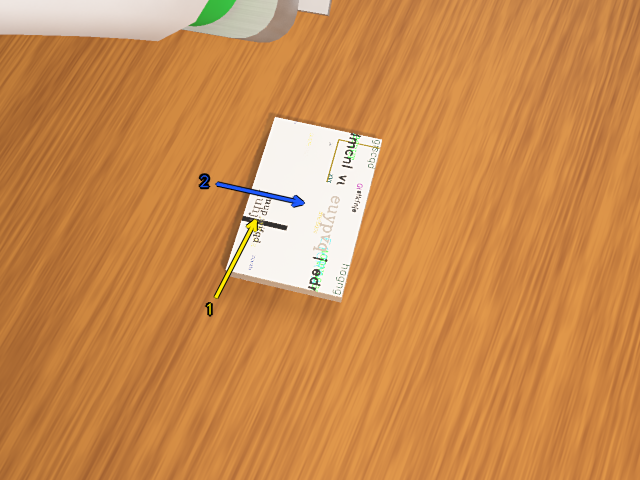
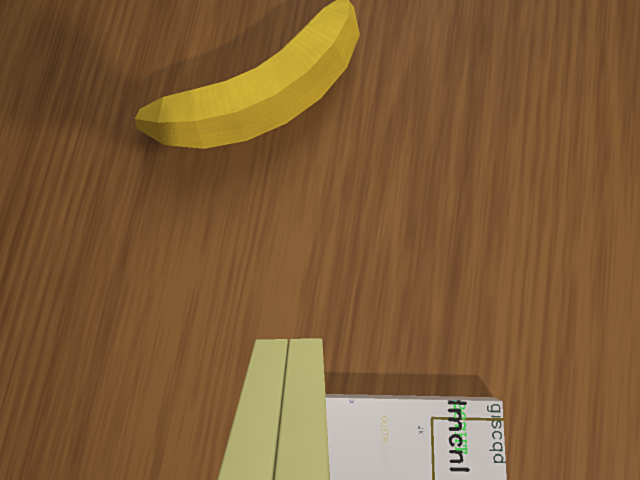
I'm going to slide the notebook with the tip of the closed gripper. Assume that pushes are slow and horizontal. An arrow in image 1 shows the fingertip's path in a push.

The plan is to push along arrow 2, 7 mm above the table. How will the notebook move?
It slides along with almost no turn.
